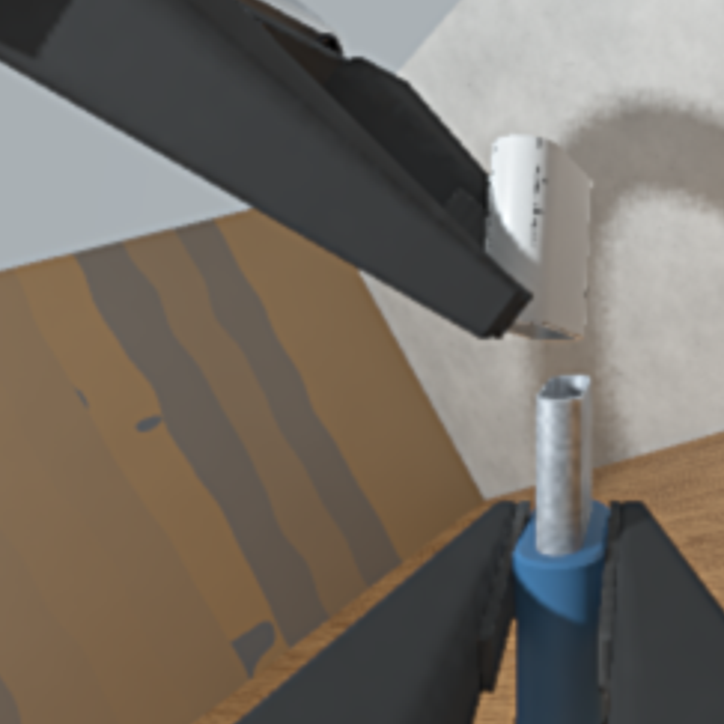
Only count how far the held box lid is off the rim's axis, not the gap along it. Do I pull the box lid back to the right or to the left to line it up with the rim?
right
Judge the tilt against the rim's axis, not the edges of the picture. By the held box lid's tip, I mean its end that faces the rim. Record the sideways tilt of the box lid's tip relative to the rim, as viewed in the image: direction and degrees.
Left, 3°
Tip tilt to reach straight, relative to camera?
13° away from the camera.
